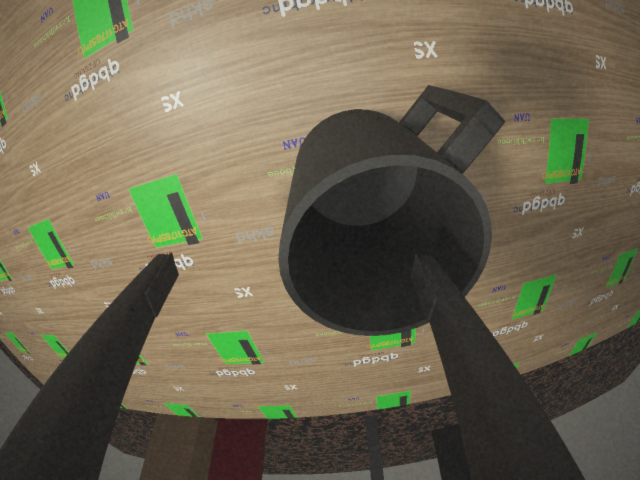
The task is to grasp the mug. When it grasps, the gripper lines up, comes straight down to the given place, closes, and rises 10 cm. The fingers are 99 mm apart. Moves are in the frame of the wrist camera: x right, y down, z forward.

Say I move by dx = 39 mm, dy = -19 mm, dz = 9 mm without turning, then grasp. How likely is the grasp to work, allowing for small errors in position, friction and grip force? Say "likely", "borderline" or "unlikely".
likely

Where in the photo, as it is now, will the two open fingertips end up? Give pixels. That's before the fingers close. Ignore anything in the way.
(269, 219) and (483, 222)

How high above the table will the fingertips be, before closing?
73 mm

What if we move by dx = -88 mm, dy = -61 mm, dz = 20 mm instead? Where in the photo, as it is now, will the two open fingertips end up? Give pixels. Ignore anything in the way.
(76, 156) and (219, 138)

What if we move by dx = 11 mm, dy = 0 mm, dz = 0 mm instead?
(198, 264) and (437, 265)

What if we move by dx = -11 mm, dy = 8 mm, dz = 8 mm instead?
(164, 278) and (383, 281)

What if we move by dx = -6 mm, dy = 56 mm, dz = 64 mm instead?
(217, 342) and (370, 345)
